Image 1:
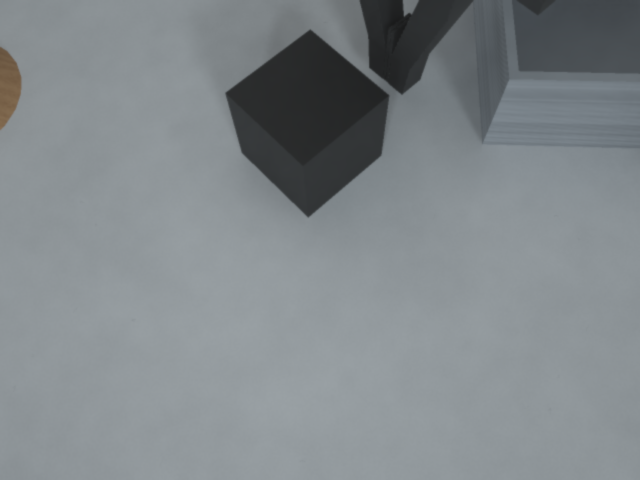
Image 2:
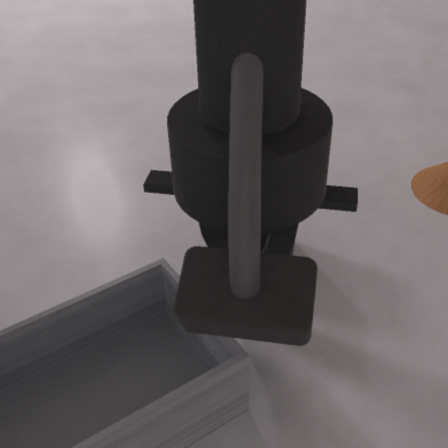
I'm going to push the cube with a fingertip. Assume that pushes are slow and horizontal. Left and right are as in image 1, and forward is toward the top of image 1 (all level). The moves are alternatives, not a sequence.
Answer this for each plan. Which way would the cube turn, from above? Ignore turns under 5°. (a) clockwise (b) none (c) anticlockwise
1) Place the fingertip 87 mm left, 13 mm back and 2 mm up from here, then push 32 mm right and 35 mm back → c
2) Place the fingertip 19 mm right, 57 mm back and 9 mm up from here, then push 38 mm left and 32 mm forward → c
